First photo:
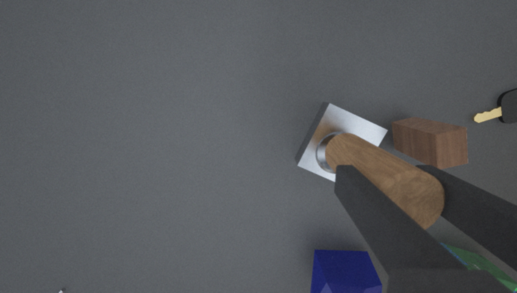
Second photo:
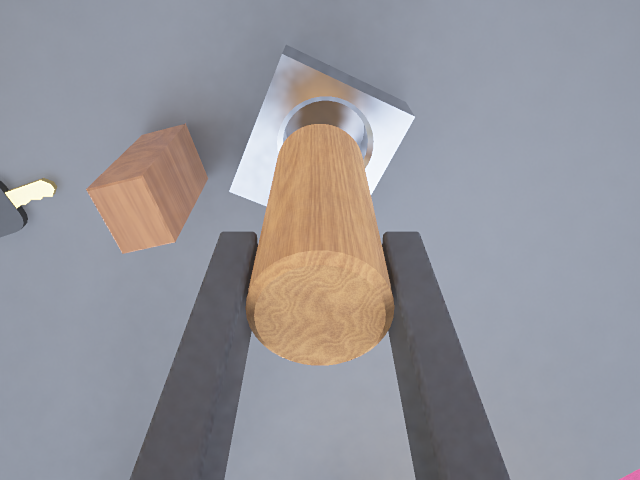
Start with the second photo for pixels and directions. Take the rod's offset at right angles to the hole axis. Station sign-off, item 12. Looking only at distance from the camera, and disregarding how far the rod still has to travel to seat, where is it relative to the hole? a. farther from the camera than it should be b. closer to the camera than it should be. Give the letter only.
a
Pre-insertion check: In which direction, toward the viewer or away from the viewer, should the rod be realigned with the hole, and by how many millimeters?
Toward the viewer, 4 mm
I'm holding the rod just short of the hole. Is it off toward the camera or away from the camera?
It's off away from the camera.
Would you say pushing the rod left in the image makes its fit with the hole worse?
Yes
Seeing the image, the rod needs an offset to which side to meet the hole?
The right
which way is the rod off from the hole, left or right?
left
